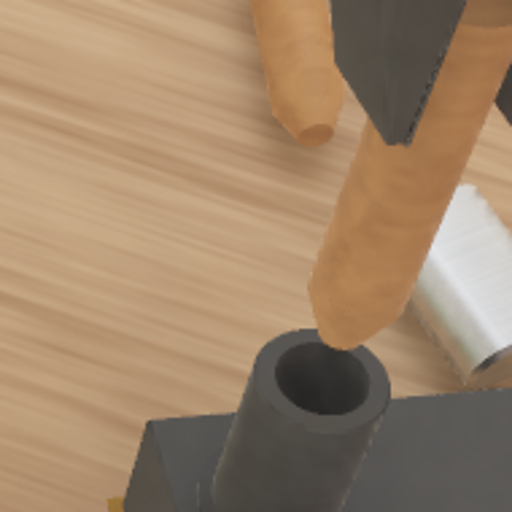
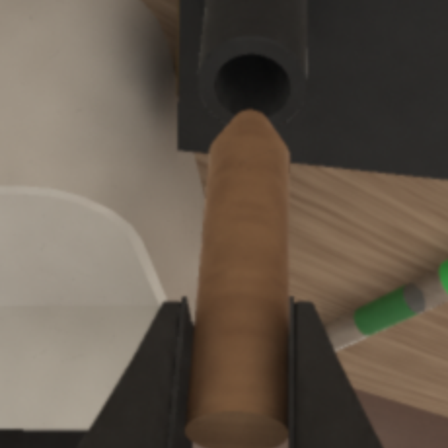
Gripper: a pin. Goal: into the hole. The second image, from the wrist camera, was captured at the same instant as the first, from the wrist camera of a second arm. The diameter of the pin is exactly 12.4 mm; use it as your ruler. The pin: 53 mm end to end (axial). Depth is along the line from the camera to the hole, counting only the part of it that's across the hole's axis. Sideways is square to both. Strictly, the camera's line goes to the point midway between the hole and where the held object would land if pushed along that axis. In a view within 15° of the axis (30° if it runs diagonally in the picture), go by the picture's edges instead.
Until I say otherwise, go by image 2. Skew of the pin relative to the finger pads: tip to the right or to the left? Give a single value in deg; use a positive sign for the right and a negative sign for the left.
0

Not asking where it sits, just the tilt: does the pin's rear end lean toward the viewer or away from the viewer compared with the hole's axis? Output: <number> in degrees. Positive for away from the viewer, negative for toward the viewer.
0
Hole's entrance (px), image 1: x=322, y=378
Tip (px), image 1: x=340, y=332
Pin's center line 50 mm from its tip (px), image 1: x=466, y=15
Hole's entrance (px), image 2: x=252, y=88
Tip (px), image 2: x=250, y=125
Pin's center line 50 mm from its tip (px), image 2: x=238, y=407
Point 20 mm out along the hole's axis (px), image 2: x=248, y=176
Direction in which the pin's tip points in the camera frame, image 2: [0.02, -0.87, 0.49]
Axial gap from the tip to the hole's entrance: 0.0089 m
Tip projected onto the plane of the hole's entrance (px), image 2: x=252, y=88
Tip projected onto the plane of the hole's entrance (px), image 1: x=322, y=378
